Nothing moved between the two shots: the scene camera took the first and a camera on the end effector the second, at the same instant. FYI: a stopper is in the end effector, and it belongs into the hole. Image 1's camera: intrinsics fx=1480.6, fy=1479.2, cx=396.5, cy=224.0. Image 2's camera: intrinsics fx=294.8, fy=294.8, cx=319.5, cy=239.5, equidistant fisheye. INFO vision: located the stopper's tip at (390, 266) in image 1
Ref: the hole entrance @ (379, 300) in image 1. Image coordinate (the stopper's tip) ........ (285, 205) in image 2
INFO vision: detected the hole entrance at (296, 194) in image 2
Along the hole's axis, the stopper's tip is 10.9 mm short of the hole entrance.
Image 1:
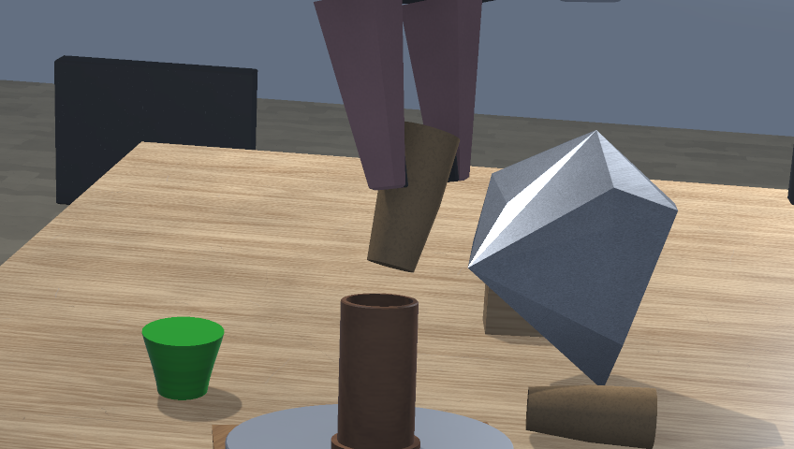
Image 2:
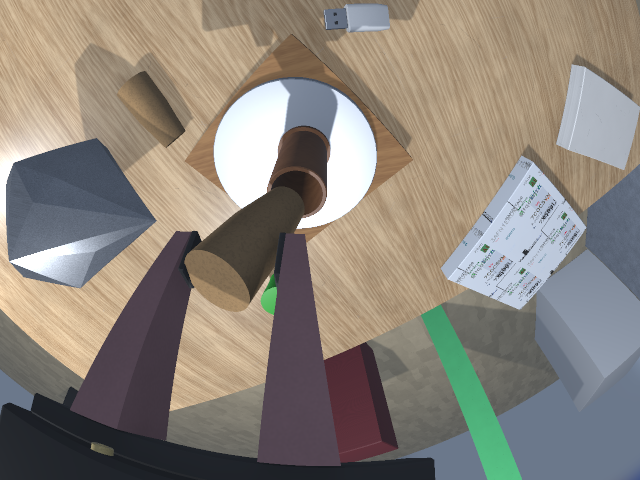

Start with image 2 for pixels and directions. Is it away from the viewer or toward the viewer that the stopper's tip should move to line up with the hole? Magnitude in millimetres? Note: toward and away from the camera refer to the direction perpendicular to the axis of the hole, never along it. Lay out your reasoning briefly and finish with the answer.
Image 2: tip at (285, 205), hole at (296, 194)
Image 1: tip at (390, 266), hole at (379, 300)
Let g be the gap along the axis, d the offset away from image 2's camera, and s the offset to the right in image 2
s ≈ -3.5 mm
In image 2 it looks 4.8 mm out along the axis: 0.51 g + 0.86 d + 0.02 s = 4.8
In image 1 it looks 11.1 mm out along the axis: 0.98 g + 0.14 d - 0.12 s = 11.1
Solving: g = 11.0 mm, d = -0.9 mm
Answer: Away, 0.9 mm
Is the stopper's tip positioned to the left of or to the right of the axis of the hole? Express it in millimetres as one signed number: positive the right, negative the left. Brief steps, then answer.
Tip at (285, 205), hole at (296, 194)
Gap along the axis ≈ 10.9 mm
Pushed straight in, it lands at (288, 191)
Its miss has a component of 8.4 px to the left
Scale that way ≈ 2.42 px/mm
Offset = 8.4 / 2.42 = 3.5 mm
Answer: -3.5
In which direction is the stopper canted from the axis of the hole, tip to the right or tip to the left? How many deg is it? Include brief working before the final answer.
Tip at (285, 205)
30 mm back along its center line: (244, 250)
If it were straight, that would be at (274, 258)
The difference has a component of 32.1 px to the left
At about 3.27 px/mm, that's 32.1 / 3.27 = 9.8 mm
Its back end leans asin(9.8 / 30) = 19° that way, so its tip points to the right
Answer: Right, 19 degrees
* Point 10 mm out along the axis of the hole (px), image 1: (380, 269)
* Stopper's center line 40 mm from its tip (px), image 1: (422, 147)
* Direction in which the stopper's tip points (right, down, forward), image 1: [-0.26, 0.96, -0.10]
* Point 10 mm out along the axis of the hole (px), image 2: (294, 207)
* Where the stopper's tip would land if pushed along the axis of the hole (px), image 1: (389, 299)
